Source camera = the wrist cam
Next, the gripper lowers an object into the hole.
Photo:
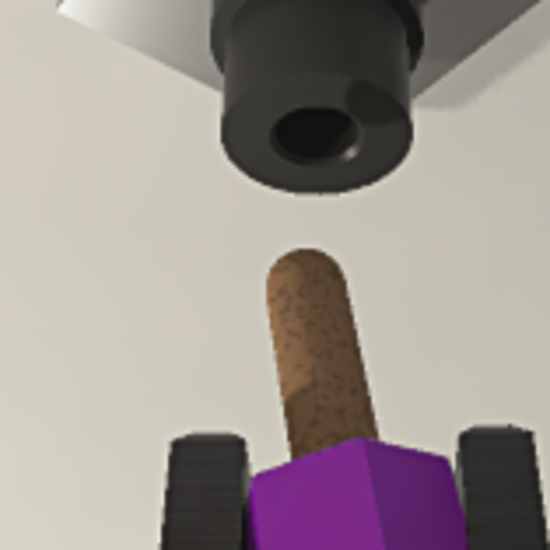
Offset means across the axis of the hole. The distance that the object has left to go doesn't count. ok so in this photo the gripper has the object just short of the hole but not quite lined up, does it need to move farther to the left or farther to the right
farther to the right

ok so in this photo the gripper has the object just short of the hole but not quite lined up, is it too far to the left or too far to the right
too far to the left

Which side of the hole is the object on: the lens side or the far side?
the far side

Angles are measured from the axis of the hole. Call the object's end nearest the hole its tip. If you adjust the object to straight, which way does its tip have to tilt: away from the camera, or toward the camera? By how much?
Toward the camera, 2.2 degrees

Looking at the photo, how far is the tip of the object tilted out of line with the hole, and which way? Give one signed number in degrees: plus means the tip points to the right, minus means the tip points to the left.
-9.0°
